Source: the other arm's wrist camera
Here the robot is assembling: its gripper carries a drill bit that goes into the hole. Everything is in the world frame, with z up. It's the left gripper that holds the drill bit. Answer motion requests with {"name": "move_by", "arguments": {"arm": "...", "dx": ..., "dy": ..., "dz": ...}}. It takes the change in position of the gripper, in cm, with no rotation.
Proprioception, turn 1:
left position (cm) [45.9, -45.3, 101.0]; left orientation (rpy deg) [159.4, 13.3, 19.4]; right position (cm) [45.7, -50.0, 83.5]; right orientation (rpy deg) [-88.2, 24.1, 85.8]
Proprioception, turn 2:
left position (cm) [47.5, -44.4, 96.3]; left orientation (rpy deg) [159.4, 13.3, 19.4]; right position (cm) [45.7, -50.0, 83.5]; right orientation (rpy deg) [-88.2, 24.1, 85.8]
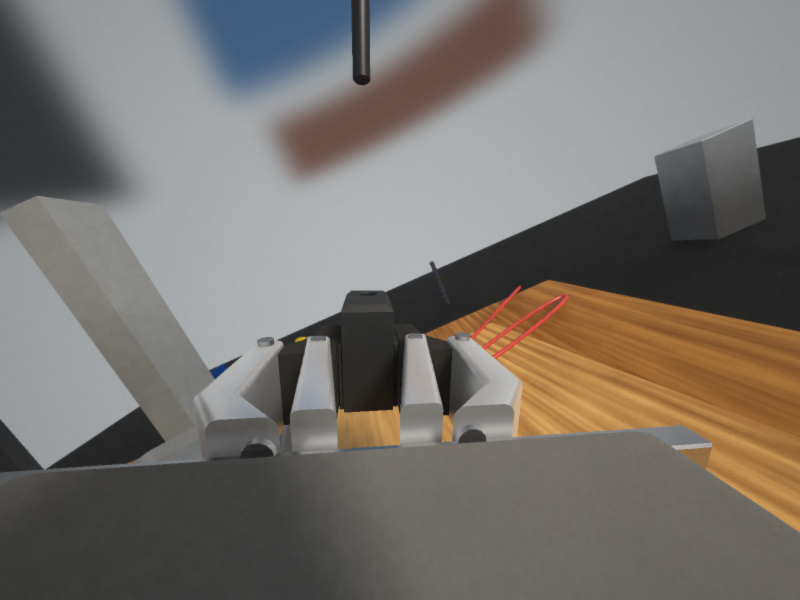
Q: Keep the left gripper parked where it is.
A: {"name": "move_by", "arguments": {"arm": "left", "dx": 0.0, "dy": 0.0, "dz": 0.0}}
